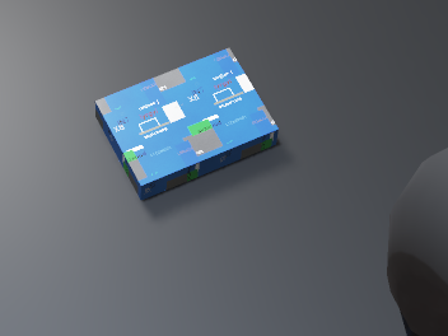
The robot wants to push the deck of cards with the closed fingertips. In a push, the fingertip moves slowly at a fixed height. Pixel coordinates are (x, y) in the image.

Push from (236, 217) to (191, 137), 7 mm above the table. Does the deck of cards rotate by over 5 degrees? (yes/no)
no
